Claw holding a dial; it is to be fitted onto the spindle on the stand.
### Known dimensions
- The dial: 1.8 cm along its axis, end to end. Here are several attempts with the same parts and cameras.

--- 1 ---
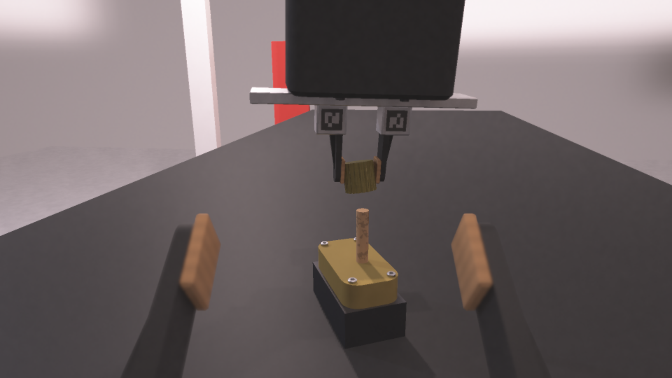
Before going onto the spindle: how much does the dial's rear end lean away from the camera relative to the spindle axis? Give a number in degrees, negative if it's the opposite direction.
8
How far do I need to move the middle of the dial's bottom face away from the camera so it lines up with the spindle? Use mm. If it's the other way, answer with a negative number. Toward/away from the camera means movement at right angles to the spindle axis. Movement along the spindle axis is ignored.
3
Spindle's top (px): (362, 210)
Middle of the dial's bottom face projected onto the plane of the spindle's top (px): (360, 211)

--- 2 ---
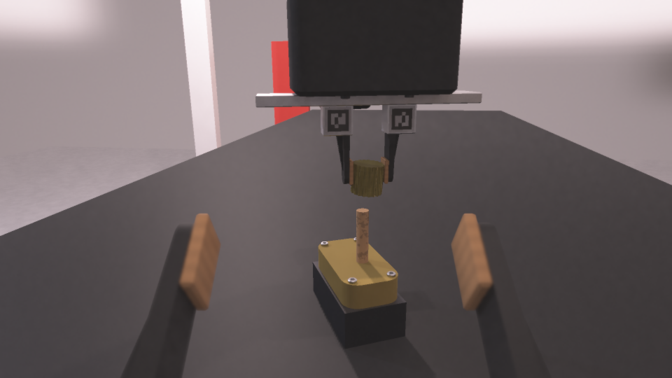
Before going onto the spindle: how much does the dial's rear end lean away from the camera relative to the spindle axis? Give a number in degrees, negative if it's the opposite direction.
-2
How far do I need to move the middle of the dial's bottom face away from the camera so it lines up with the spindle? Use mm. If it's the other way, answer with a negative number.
3
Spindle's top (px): (362, 210)
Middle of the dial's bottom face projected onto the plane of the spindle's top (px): (365, 211)

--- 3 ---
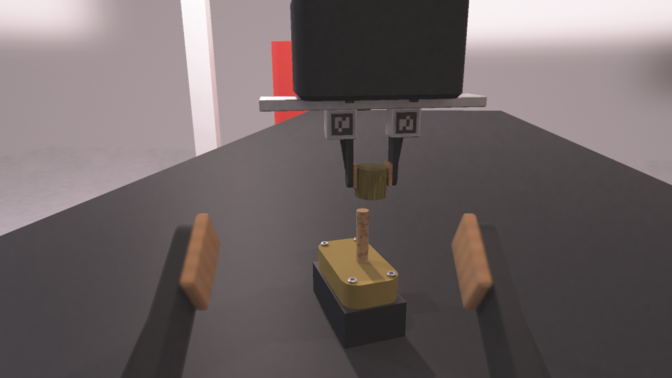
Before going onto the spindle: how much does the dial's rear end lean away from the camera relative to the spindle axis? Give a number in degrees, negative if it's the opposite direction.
-1
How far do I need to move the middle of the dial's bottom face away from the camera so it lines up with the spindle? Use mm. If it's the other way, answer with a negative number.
4
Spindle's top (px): (362, 210)
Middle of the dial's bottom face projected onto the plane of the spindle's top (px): (370, 212)

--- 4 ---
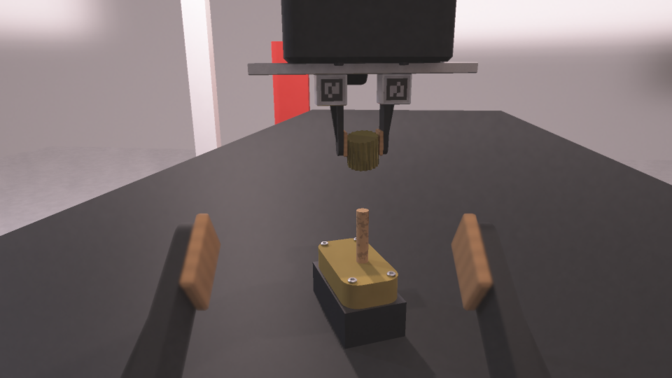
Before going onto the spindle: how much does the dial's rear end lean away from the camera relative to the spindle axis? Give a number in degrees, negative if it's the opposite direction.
-15
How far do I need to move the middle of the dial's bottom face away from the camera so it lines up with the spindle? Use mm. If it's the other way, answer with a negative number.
0
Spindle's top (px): (362, 210)
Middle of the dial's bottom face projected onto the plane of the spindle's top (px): (362, 210)

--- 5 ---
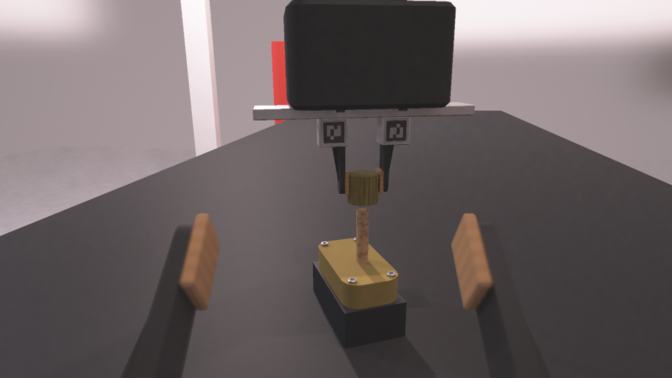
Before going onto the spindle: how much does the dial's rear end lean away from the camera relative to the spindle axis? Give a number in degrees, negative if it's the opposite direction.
0
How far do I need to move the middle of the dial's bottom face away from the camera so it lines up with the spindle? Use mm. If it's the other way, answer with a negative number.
0
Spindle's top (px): (362, 210)
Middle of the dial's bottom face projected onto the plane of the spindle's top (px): (362, 210)

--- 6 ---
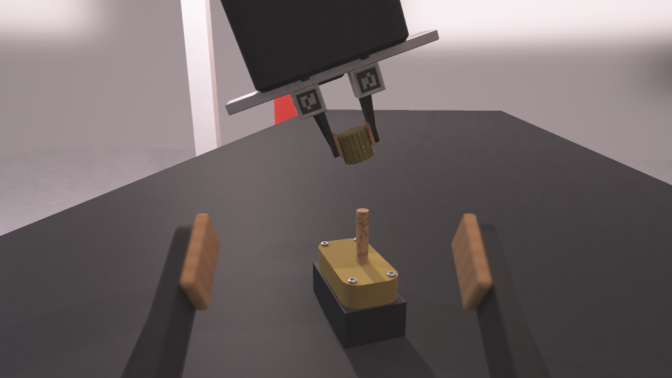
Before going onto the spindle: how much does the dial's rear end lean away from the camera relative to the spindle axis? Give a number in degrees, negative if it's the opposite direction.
-6
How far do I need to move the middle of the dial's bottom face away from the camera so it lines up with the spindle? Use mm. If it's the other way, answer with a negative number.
-10
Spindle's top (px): (362, 210)
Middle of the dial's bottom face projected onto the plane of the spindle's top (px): (359, 205)

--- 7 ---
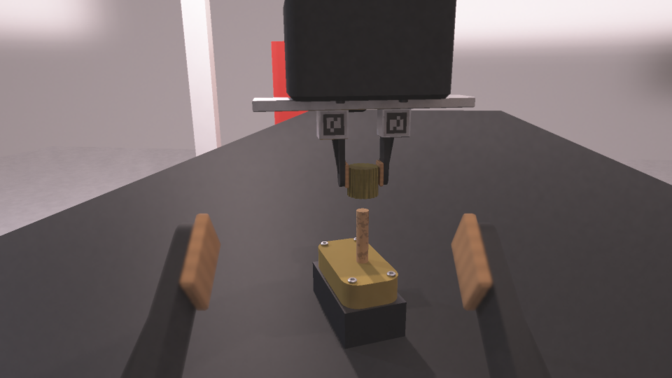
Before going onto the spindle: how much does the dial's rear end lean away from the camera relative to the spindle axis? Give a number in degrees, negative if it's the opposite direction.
0
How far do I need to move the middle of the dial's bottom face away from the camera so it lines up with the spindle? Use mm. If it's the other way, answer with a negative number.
0
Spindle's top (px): (362, 210)
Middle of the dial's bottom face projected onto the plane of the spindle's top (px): (362, 210)
